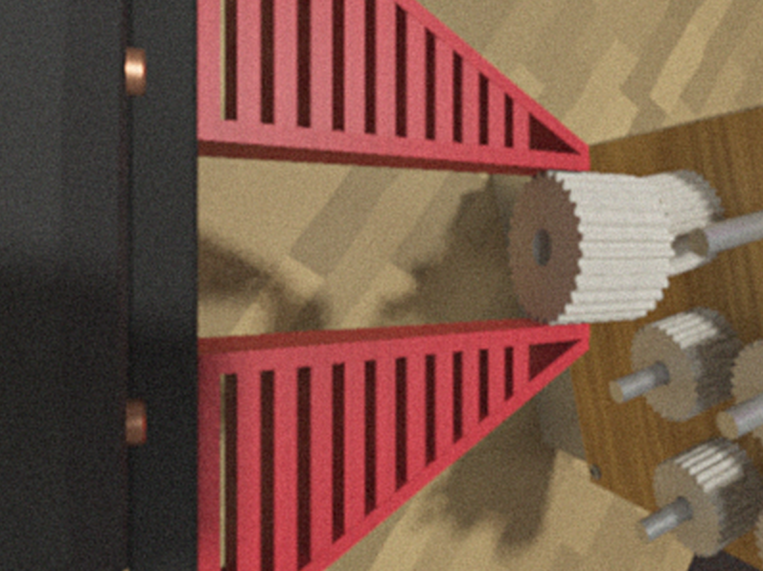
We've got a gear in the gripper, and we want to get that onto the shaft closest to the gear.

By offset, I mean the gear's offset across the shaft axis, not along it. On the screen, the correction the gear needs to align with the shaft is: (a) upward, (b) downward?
(b) downward
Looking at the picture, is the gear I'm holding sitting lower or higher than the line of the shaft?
higher
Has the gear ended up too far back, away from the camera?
Yes
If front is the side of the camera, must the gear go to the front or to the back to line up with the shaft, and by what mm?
To the front, 1.3 mm.
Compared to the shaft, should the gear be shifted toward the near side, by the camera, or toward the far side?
Toward the near side, 1.3 mm.
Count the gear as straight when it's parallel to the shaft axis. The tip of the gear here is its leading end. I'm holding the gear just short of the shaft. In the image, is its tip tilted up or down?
Down
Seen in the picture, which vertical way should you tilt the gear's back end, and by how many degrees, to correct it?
Down, 12°
